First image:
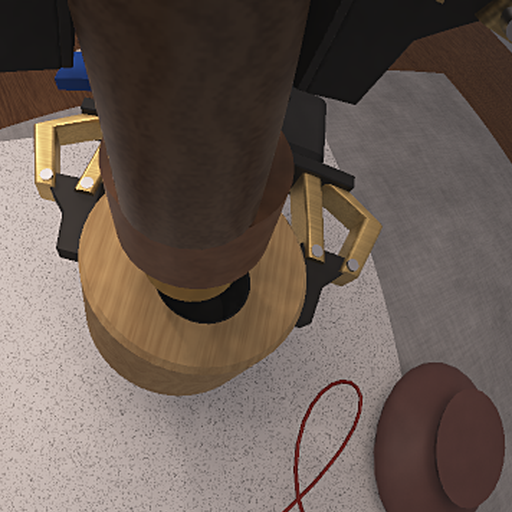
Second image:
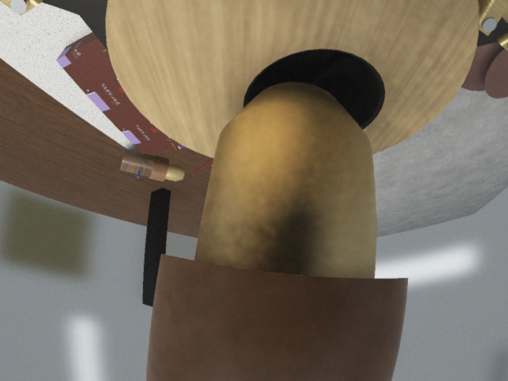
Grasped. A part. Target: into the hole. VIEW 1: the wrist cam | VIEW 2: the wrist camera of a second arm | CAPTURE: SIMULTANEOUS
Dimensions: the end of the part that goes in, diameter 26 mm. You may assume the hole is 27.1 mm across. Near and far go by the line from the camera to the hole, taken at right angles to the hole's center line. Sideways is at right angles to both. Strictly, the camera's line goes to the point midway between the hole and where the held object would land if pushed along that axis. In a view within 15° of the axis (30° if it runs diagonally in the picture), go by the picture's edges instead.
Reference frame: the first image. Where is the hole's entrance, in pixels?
(203, 276)

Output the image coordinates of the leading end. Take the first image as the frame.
(189, 269)

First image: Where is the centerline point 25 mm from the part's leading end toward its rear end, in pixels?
(193, 223)

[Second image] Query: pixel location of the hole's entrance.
(316, 108)

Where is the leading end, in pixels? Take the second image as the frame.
(296, 114)

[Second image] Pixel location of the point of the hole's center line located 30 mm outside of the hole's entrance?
(339, 271)

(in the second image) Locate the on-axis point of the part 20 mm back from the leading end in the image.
(289, 219)

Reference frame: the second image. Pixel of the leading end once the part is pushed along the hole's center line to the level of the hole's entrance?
(295, 107)

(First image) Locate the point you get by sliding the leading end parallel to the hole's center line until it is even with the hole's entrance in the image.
(188, 272)

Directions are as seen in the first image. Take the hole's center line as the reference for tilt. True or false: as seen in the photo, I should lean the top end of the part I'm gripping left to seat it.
False

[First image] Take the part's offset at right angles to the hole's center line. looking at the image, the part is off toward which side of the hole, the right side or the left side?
the left side

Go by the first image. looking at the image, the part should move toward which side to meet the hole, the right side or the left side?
the right side
